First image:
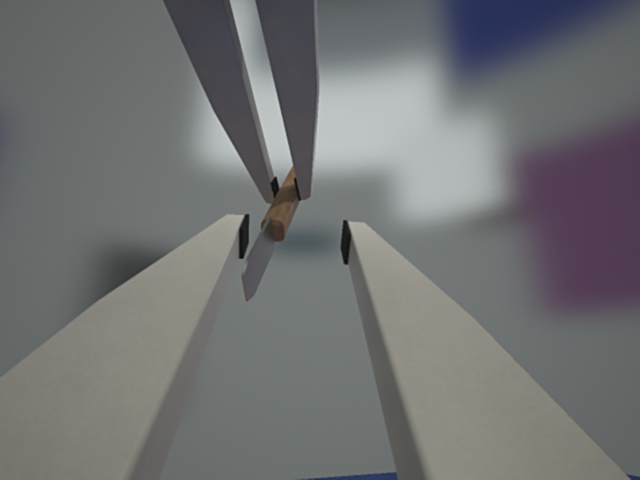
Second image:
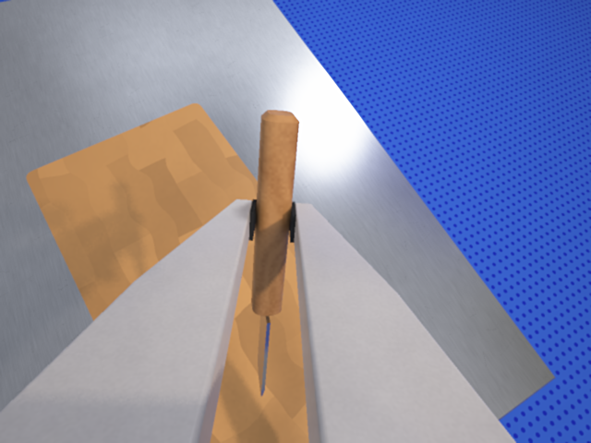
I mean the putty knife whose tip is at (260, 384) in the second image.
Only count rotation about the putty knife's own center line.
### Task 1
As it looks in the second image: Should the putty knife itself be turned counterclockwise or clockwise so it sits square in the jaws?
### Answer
clockwise
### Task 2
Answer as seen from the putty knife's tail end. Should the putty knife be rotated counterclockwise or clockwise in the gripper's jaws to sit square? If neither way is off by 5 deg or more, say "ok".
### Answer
clockwise
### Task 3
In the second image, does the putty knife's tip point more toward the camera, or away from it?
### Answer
away
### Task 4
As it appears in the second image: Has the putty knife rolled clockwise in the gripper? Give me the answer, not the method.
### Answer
no
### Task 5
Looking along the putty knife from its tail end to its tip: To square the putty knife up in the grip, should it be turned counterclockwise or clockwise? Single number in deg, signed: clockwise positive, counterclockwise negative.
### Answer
9
